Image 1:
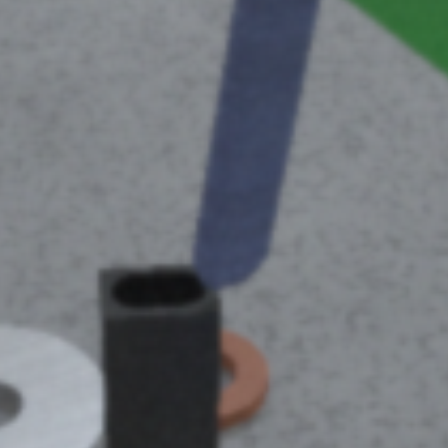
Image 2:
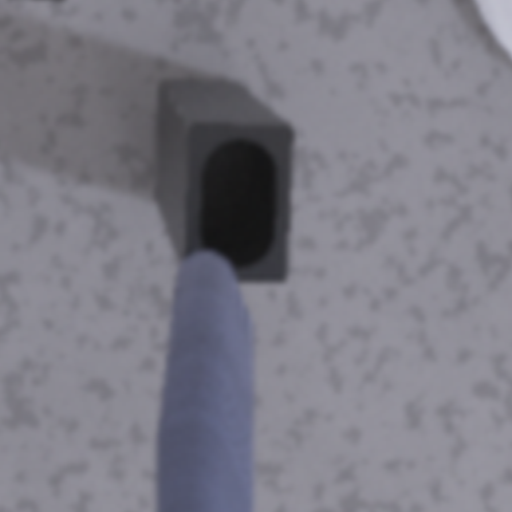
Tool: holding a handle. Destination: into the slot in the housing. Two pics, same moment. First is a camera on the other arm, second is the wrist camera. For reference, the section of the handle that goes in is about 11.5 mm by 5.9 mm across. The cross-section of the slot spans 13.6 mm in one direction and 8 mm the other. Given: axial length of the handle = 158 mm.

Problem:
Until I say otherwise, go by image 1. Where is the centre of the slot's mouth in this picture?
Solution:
(158, 289)

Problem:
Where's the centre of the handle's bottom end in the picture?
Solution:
(226, 277)

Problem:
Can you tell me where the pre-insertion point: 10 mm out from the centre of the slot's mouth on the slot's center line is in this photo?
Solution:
(158, 230)

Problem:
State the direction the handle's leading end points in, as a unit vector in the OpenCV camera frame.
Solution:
[-0.11, 0.84, 0.54]

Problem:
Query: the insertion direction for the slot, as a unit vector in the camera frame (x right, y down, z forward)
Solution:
[0.01, 0.88, 0.48]

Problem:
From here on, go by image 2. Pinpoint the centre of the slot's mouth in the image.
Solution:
(238, 204)

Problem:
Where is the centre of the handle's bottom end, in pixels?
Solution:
(215, 294)

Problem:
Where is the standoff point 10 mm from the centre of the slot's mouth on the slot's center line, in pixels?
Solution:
(246, 215)

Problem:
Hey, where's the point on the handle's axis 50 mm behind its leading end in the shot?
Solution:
(206, 447)

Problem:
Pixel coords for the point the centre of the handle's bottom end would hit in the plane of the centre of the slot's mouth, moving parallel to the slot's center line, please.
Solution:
(213, 290)

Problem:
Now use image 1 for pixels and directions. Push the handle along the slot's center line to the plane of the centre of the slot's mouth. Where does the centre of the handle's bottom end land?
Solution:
(225, 296)

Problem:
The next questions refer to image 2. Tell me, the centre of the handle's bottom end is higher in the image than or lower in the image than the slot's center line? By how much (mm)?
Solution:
Lower, 9.0 mm

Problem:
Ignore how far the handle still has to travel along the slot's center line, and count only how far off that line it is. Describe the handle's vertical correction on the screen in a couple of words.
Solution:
Move it up

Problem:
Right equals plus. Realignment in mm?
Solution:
2.5 mm

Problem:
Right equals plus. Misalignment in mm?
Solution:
-2.5 mm

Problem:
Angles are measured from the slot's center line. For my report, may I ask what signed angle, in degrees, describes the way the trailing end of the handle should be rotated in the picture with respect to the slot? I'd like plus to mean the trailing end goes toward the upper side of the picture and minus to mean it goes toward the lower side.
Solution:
+6.7°

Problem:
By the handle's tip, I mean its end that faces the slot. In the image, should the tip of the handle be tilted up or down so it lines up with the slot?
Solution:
down

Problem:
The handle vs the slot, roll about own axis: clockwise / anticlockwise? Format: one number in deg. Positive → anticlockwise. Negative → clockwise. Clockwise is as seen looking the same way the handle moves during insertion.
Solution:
24.7

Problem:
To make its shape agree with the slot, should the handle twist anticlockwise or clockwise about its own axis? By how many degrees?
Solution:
Clockwise, 24.7°
